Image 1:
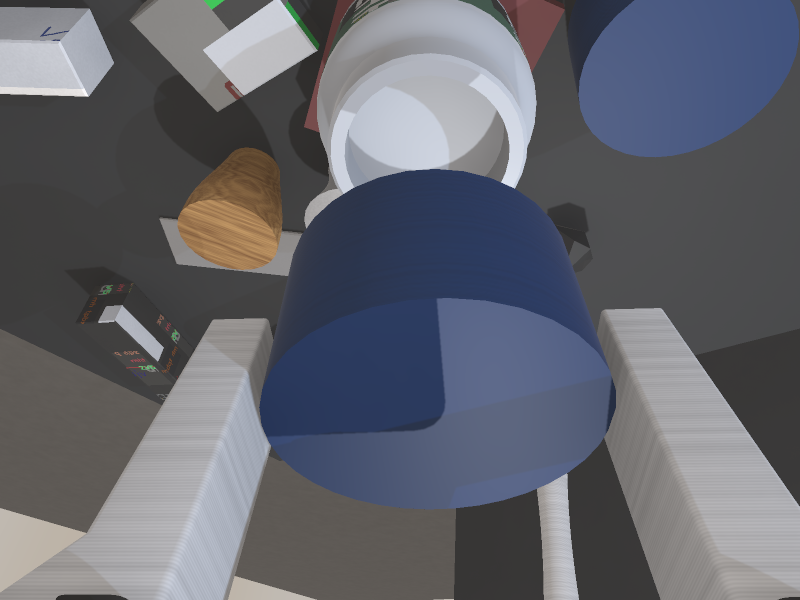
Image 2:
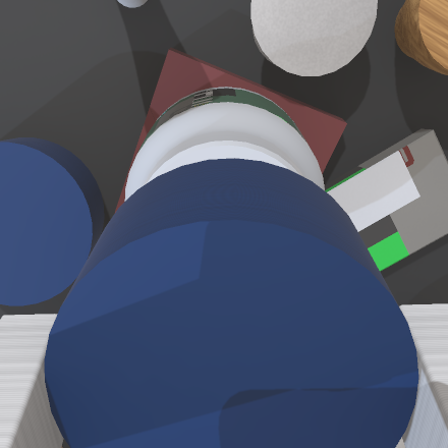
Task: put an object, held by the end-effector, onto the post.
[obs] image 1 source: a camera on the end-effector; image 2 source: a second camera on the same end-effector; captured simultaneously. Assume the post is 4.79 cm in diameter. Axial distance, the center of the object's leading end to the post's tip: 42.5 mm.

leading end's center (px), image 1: [428, 290]
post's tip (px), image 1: [426, 158]
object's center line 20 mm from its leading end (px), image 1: [433, 373]
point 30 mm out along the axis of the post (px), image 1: [428, 231]
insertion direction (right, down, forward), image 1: [0.02, -0.68, 0.74]
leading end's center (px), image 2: [228, 295]
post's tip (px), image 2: [225, 235]
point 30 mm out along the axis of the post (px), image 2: [226, 287]
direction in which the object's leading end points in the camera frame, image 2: [0.06, -0.46, 0.88]
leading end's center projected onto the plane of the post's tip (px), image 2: [225, 218]
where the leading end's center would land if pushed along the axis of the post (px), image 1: [426, 175]

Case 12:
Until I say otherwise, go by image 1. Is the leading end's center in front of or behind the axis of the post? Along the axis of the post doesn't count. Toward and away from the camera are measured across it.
behind

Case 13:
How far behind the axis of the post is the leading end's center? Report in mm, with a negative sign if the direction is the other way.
5

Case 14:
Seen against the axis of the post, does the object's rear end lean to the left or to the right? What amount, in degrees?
right, 1°

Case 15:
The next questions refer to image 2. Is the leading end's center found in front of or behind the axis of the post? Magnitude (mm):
in front, 5 mm

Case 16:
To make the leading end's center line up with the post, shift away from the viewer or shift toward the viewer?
away
